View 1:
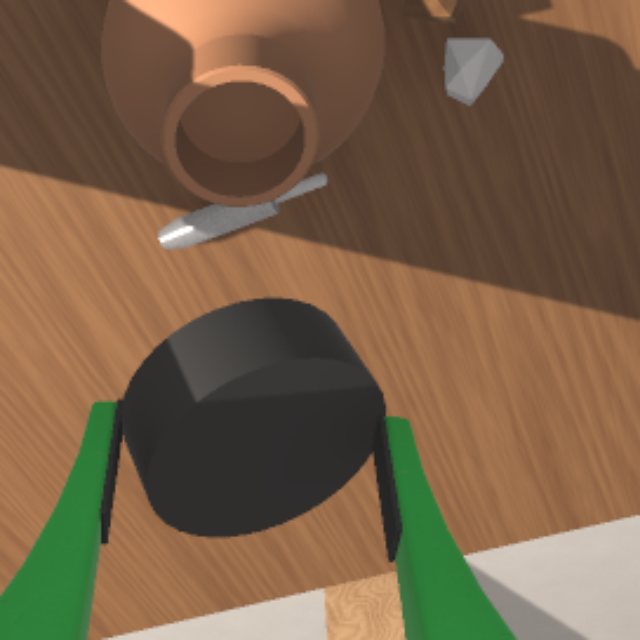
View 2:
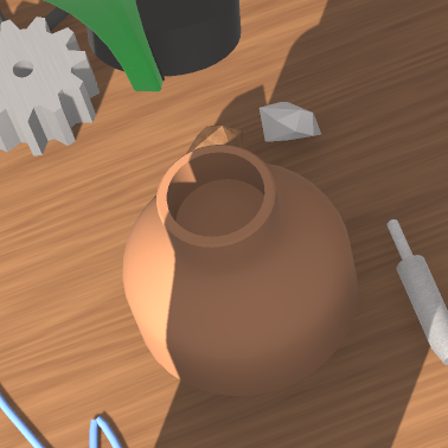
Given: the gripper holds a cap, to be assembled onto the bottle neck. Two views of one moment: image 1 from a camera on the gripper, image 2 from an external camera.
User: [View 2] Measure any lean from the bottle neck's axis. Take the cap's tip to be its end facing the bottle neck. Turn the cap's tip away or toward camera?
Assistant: away
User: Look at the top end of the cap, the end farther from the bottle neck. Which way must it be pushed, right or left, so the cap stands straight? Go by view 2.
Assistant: Left
